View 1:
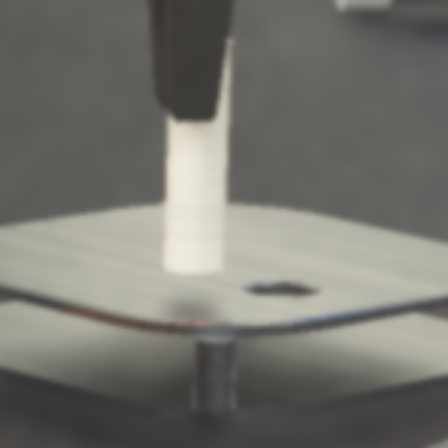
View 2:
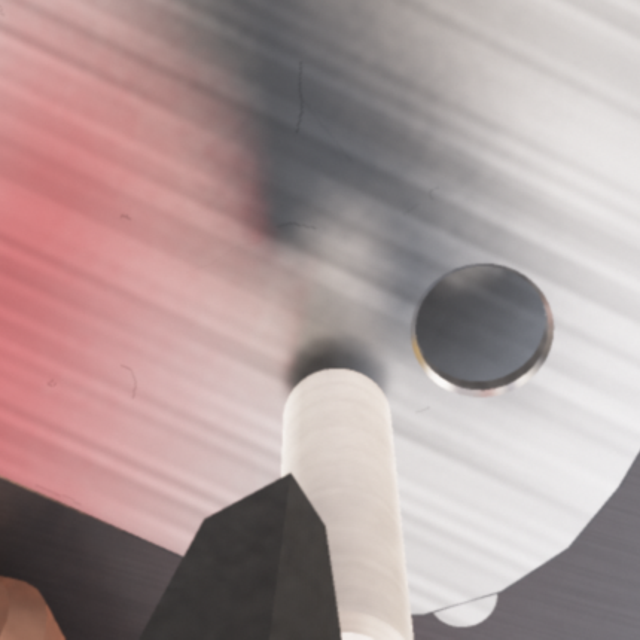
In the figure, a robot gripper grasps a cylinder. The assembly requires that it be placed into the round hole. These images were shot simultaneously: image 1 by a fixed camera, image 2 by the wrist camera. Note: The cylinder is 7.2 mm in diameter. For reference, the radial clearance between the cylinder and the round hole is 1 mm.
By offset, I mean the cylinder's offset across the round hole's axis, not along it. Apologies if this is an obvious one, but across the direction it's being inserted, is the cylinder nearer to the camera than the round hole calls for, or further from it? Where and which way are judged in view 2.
further
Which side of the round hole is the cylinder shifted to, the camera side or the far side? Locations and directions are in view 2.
The far side, 3.7 mm.
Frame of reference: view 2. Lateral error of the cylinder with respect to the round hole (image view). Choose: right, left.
Left
